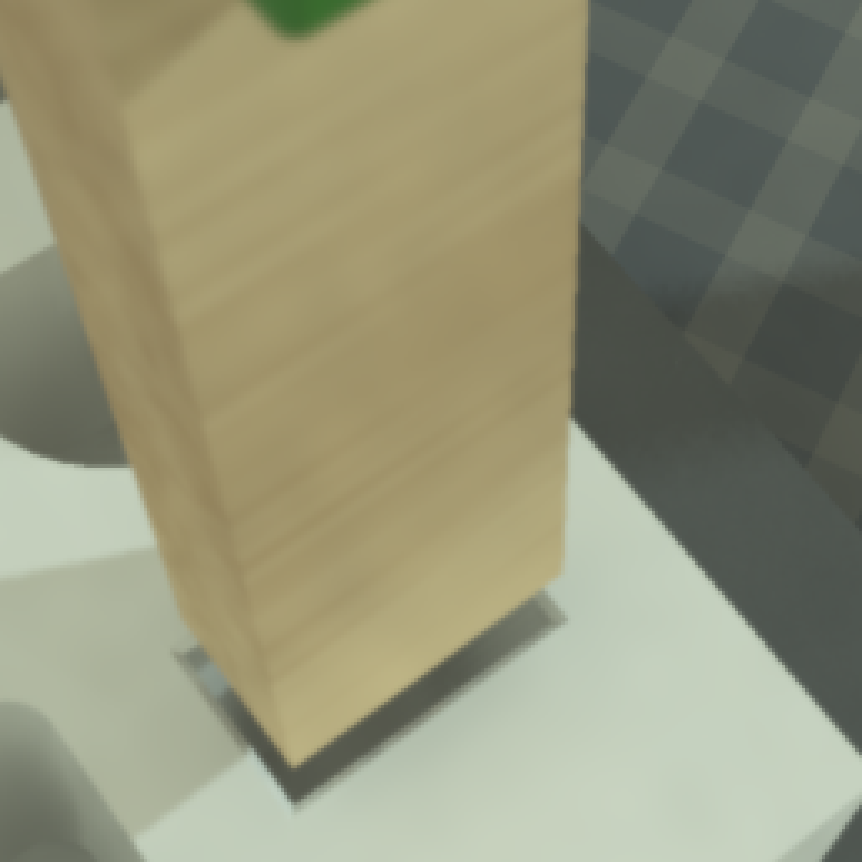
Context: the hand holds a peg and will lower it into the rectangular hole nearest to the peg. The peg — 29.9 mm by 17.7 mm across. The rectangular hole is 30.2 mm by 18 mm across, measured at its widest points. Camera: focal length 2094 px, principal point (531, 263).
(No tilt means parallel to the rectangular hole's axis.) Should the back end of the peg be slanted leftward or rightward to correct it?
It should be slanted rightward.
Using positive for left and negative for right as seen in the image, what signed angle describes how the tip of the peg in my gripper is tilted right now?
-5°
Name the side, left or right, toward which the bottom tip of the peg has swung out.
right
